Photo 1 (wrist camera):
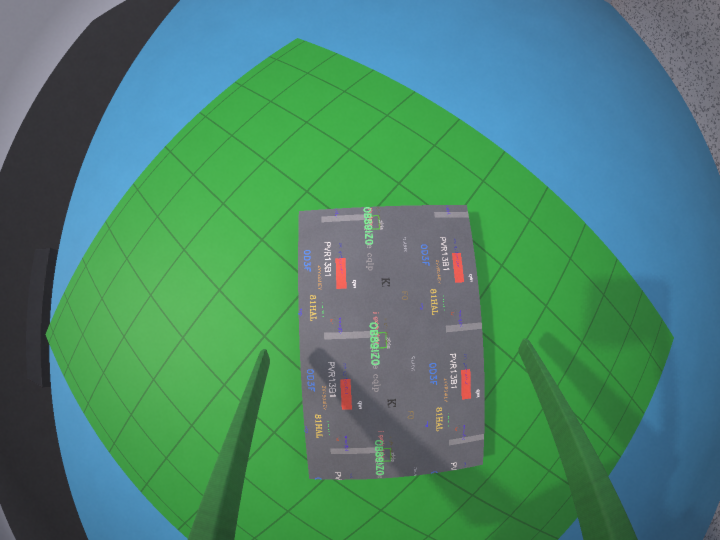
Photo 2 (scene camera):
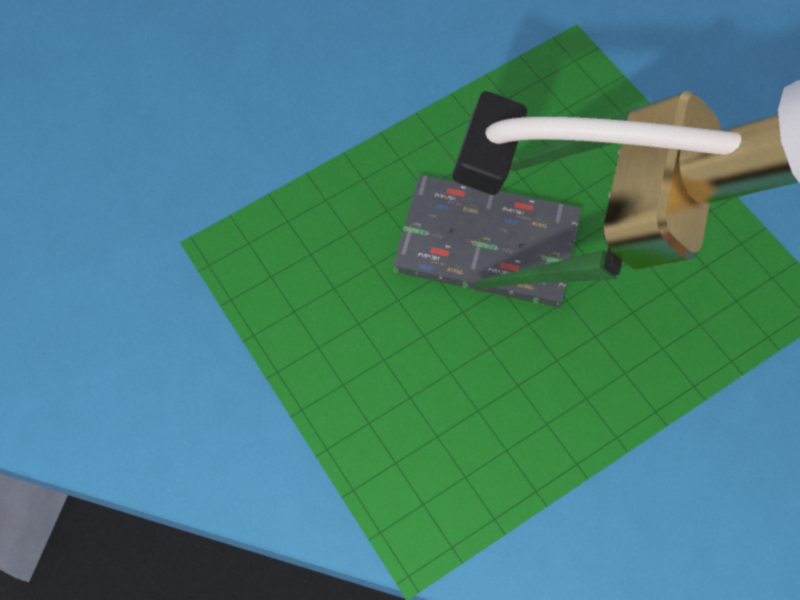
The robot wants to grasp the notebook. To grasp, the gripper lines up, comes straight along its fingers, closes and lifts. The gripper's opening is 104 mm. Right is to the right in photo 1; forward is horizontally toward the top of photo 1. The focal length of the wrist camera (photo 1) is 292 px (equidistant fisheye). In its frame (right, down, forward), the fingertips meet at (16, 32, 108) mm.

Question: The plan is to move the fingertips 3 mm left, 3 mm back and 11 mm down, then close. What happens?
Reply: The fingers miss it, and close on air.

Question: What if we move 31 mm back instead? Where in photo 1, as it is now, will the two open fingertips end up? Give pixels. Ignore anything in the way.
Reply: (270, 427) and (518, 414)

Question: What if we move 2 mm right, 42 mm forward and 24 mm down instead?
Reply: (291, 264) and (496, 260)

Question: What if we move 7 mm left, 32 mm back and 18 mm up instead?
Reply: (236, 443) and (524, 432)
